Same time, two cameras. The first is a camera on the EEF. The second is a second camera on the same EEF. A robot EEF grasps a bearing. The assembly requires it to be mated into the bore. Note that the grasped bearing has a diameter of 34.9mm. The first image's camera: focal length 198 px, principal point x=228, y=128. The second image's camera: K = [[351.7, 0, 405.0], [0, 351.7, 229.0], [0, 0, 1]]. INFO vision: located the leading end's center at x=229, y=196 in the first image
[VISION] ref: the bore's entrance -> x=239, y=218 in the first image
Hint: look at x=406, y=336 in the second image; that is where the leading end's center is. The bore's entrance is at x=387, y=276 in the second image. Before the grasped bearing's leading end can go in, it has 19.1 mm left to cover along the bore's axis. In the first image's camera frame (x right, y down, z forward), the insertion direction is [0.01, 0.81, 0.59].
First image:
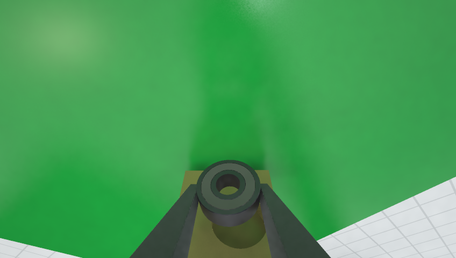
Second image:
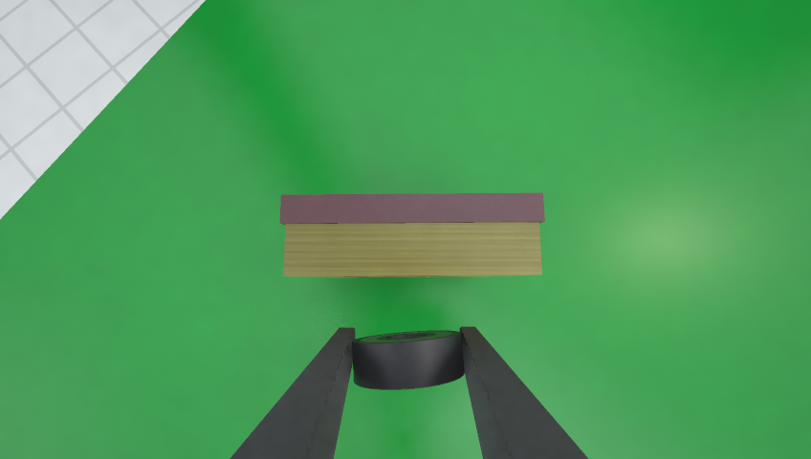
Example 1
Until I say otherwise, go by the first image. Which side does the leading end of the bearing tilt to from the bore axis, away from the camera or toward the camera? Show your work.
If it were straight, the bearing would be seen about 35° from end-on
It's seen about 32° from end-on
Its rear end leans 35 - 32 = 3° toward the camera, so its leading end points away from the camera
Answer: away
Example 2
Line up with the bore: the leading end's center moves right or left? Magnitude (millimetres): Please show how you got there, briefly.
Leading end at x=229, y=196, bore at x=239, y=218
Gap along the axis ≈ 19.1 mm
Pushed straight in, it lands at x=229, y=214
Its miss has a component of 9.6 px left
Scale that way ≈ 1.58 px/mm
Offset = 9.6 / 1.58 = 6.1 mm
Answer: right, 6.1 mm
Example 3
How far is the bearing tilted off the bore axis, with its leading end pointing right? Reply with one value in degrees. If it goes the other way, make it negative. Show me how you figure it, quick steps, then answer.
Leading end at x=229, y=196
10 mm back along its center line: x=228, y=186
If it were straight, that would be at x=229, y=185
The difference has a component of 1.2 px left
At about 1.82 px/mm, that's 1.2 / 1.82 = 0.7 mm
Its rear end leans asin(0.7 / 10) = 4° that way, so its leading end points right
Answer: 4
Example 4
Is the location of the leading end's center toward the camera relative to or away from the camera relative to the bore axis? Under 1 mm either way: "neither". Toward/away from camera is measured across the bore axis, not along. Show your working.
The first image: leading end at x=229, y=196, bore at x=239, y=218
The second image: leading end at x=406, y=336, bore at x=387, y=276
Let g be the gap along the axis, d the offset away from the first image's camera, and s the offset to the right in the first image
s ≈ -6.1 mm
In the first image it looks 11.4 mm out along the axis: 0.49 g + 0.87 d + 0.04 s = 11.4
In the second image it looks 19.2 mm out along the axis: 1.0 g + 0.01 d = 19.2
Solving: g = 19.2 mm, d = 2.6 mm
Answer: away
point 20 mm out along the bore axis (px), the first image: x=240, y=199
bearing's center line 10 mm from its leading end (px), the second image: x=408, y=368
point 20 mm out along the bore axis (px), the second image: x=387, y=340
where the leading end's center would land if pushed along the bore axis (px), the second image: x=406, y=276
